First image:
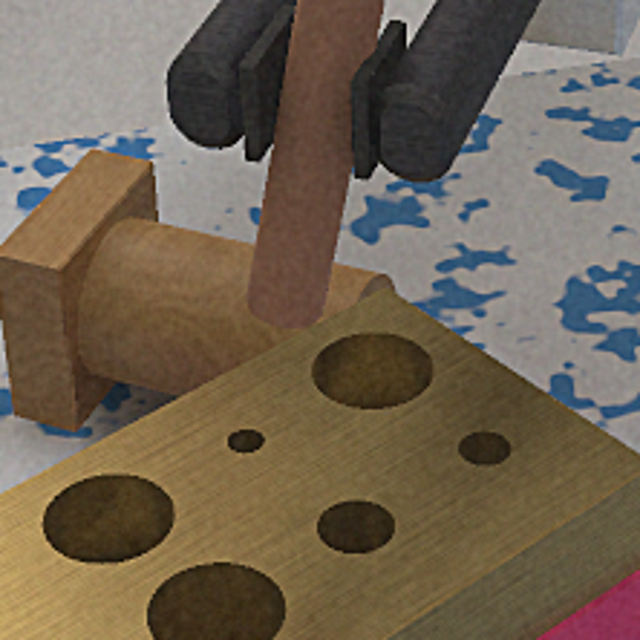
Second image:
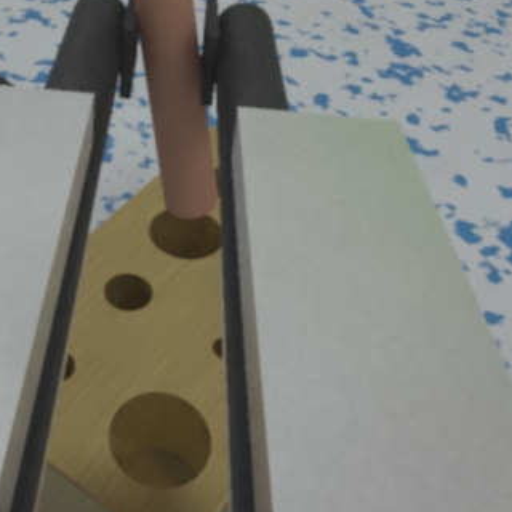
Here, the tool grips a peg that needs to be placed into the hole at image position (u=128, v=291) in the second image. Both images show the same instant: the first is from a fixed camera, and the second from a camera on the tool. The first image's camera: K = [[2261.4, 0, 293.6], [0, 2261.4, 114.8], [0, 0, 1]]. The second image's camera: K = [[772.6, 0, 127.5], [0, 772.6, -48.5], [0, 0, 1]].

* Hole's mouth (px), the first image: (356, 526)
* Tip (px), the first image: (285, 302)
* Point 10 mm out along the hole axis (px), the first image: (354, 473)
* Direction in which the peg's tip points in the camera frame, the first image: [-0.14, 0.81, 0.57]
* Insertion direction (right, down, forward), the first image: [0.04, 0.85, 0.53]
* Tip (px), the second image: (191, 200)
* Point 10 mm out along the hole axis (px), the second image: (130, 257)
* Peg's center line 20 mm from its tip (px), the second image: (179, 117)
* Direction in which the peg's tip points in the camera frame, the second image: [0.14, 0.93, 0.34]
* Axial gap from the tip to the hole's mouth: 32.6 mm
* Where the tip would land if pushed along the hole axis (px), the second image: (179, 321)
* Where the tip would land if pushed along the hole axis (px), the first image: (294, 479)
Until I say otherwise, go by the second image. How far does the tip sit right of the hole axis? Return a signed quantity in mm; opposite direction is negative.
12.1
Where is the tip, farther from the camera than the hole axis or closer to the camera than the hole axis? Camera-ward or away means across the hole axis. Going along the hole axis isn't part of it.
Closer
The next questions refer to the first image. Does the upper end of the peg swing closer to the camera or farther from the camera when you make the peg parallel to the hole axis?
Farther
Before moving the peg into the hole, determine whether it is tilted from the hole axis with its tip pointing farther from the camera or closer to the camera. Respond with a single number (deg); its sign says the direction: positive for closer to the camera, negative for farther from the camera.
-3
